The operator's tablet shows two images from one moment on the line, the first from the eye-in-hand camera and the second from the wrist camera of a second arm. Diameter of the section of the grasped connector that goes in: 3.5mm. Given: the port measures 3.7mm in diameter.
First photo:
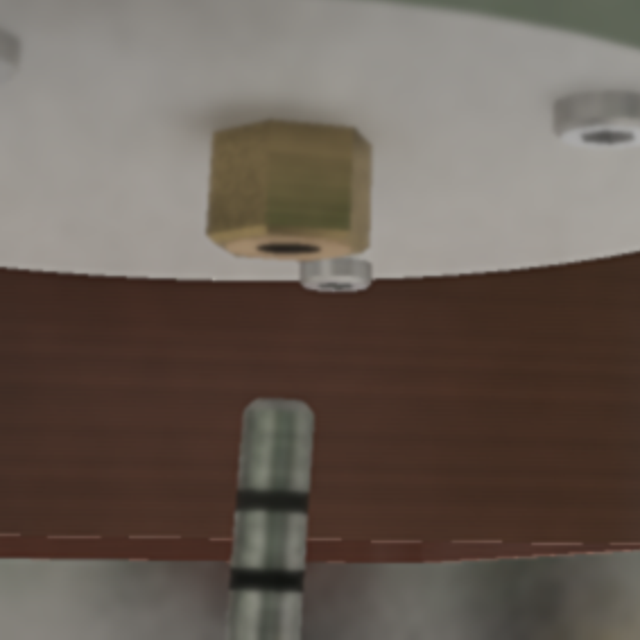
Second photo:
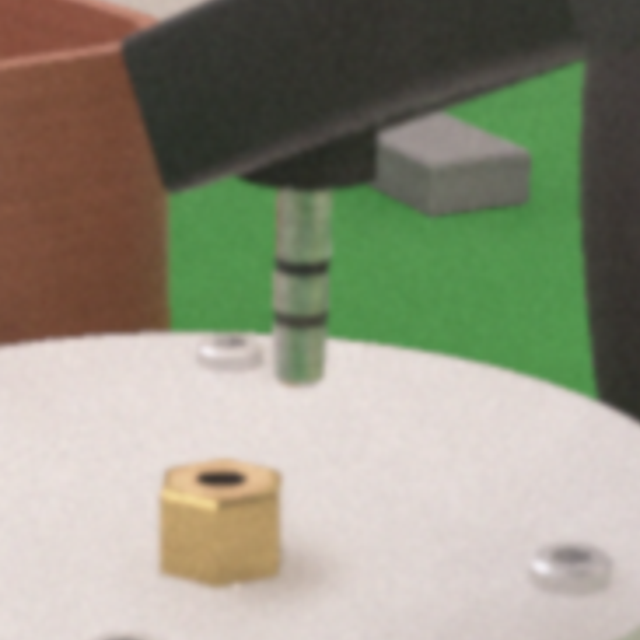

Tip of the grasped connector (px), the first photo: (279, 401)
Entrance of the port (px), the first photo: (288, 248)
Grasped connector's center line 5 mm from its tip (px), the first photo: (272, 508)
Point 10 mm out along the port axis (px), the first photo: (280, 435)
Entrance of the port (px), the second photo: (221, 479)
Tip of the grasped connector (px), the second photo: (298, 383)
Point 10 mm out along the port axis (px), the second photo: (221, 341)
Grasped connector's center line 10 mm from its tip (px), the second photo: (303, 235)
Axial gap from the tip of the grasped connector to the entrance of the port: 9 mm
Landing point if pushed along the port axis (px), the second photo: (297, 510)
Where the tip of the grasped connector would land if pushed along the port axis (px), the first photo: (287, 221)

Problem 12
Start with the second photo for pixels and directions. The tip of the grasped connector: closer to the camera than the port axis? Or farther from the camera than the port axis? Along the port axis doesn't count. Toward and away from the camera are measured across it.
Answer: Closer

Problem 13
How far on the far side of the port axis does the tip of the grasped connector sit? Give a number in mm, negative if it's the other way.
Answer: -6
